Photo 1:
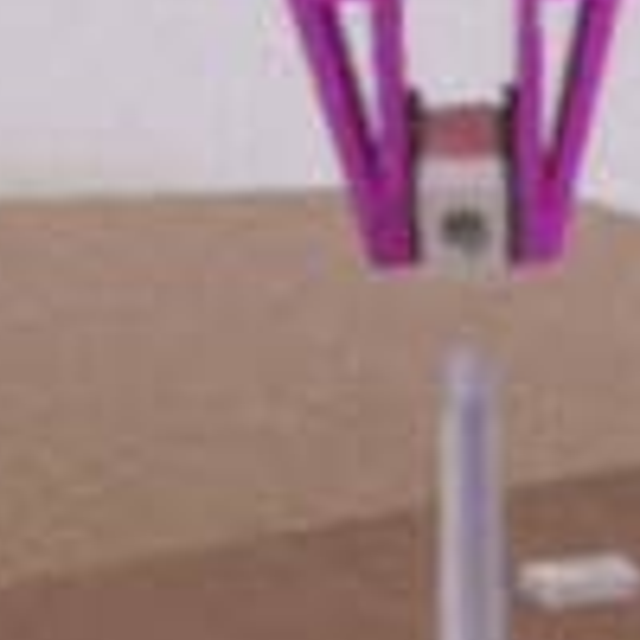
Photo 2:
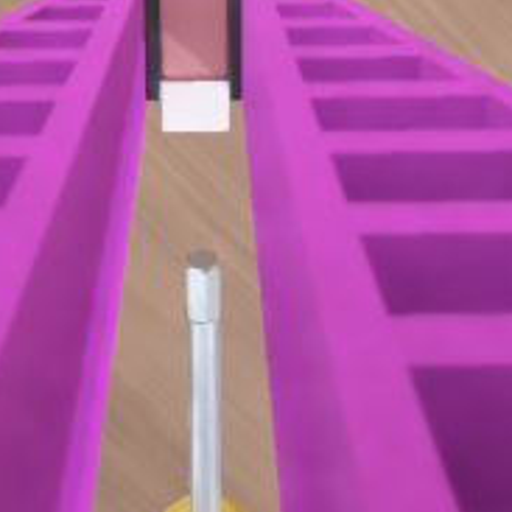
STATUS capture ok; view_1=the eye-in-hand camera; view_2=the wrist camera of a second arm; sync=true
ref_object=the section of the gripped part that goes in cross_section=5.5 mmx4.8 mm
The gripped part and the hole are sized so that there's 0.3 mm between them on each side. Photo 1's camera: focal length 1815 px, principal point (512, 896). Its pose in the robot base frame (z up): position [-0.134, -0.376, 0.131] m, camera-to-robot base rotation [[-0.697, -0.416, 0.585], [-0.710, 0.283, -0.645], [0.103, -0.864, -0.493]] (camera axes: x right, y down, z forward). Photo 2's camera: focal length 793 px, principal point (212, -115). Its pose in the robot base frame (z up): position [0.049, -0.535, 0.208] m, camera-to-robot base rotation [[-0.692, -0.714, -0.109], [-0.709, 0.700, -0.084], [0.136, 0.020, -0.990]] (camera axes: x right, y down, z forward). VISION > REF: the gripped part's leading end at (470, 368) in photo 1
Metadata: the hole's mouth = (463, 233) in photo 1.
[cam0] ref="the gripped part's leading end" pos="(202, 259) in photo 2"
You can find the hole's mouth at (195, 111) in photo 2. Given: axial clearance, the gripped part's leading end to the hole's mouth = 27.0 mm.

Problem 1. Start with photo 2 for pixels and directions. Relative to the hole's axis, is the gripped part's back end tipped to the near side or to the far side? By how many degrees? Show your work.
Leading end at (202, 259)
50 mm back along its center line: (205, 487)
If it were straight, that would be at (205, 499)
The difference has a component of 12.0 px to the far side
At about 5.85 px/mm, that's 12.0 / 5.85 = 2.1 mm
Its back end leans asin(2.1 / 50) = 2° that way, so its leading end points to the near side
So: Far side, 2°
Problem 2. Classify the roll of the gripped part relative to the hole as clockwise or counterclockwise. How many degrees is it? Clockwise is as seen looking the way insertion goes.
Can't tell exactly from this view: somewhere between 35° clockwise and 5° clockwise. A closer look or another angle would help.
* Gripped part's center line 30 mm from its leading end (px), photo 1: (471, 552)
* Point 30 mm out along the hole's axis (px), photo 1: (463, 371)
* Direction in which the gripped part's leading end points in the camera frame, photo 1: [-0.02, -0.73, 0.68]
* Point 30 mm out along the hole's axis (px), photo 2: (198, 282)
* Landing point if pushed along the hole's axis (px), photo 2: (200, 105)
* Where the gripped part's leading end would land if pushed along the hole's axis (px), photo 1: (469, 245)
